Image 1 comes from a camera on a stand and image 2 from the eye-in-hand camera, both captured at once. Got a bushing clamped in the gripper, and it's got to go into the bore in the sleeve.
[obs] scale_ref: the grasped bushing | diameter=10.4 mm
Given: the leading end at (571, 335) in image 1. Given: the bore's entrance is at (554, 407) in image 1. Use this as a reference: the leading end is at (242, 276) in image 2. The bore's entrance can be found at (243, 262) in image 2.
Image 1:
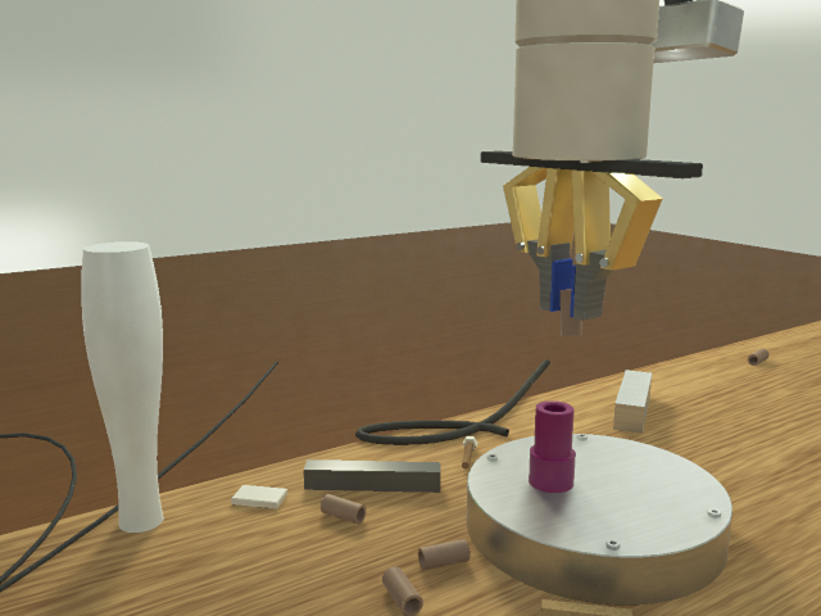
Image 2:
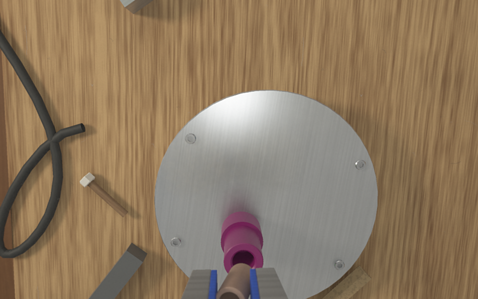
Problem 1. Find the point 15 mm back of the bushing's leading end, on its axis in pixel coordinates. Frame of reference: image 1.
(570, 305)
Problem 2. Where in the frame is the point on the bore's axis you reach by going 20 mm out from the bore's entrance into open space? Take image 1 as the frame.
(556, 370)
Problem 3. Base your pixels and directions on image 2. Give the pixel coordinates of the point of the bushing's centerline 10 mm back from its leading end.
(237, 286)
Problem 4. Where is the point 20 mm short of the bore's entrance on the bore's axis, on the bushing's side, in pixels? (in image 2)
(245, 283)
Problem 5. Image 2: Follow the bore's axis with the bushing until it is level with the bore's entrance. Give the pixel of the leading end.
(239, 239)
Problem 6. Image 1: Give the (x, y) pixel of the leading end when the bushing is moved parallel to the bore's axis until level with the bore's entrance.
(567, 401)
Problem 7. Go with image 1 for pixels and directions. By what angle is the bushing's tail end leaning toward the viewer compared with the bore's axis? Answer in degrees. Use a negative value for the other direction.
-13
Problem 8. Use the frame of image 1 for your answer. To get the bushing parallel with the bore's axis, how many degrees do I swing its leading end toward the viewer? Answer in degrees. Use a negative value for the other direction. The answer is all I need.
-13
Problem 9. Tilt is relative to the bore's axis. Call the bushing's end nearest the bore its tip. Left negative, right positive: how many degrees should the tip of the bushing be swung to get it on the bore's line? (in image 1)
-4°
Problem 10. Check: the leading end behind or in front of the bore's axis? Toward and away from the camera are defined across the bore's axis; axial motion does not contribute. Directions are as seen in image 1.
behind
